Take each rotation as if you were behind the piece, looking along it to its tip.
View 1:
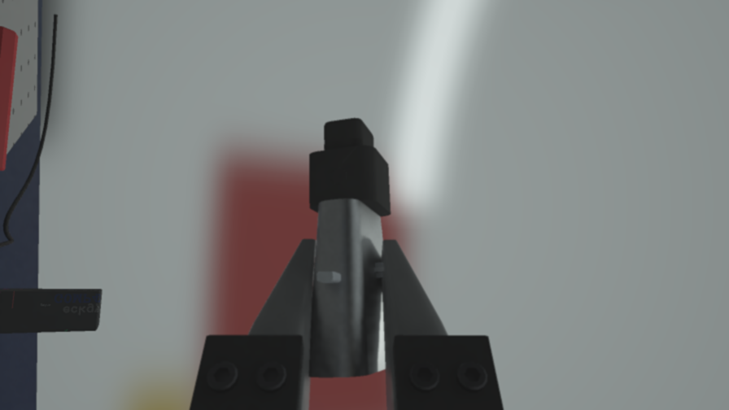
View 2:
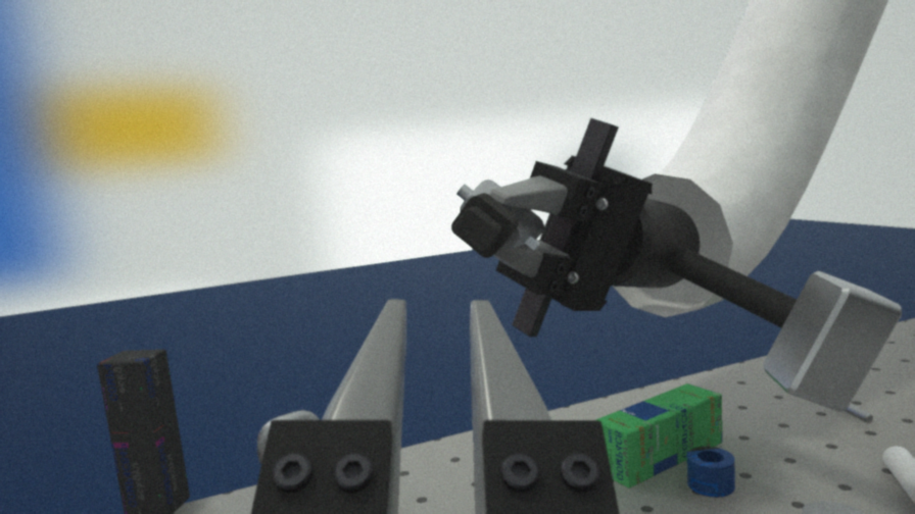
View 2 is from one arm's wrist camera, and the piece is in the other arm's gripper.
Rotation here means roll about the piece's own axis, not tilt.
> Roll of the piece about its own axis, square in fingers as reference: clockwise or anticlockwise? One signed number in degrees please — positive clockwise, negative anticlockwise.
-18

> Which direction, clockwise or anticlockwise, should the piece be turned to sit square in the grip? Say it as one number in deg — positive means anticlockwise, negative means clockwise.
-18
